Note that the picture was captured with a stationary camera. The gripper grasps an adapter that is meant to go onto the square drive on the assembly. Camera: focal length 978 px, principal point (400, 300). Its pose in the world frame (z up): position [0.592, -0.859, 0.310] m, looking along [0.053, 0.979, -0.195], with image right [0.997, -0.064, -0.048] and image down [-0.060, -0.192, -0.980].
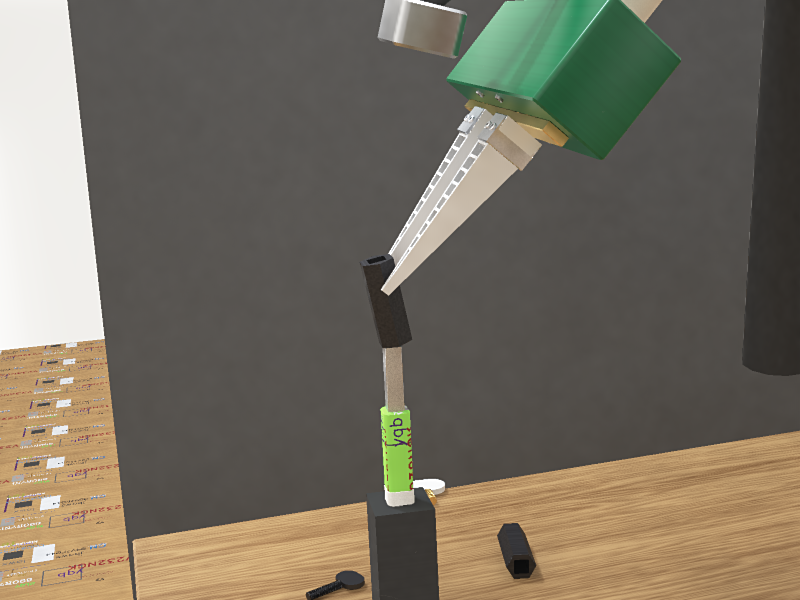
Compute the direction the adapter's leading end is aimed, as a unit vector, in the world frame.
[0.18, 0.10, -0.98]
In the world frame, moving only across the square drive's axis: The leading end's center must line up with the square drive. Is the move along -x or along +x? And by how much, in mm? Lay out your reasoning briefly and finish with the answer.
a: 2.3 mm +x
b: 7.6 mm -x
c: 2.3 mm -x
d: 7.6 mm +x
Move right ≈ -2.3 mm, along [1.00, -0.05, 0.00]
Move to the far side ≈ -0.9 mm, along [0.05, 1.00, 0.00]
x: -2.3 × 1.0 + -0.9 × 0.05 = -2.3 mm
Final answer: c
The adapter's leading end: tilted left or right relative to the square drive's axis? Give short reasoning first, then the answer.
Leading end at (395, 341)
30 mm back along its center line: (383, 291)
If it were straight, that would be at (393, 289)
The difference has a component of 9.3 px left
At about 1.81 px/mm, that's 9.3 / 1.81 = 5.1 mm
Its back end leans asin(5.1 / 30) = 10° that way, so its leading end points right
Final answer: Right
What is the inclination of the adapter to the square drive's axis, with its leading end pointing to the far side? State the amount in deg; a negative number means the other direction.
6
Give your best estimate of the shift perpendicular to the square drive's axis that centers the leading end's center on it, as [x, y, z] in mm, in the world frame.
[-2.4, -0.8, 0.0]
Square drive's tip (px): (391, 345)
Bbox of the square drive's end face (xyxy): [382, 343, 401, 348]
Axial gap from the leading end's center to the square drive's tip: 2.1 mm
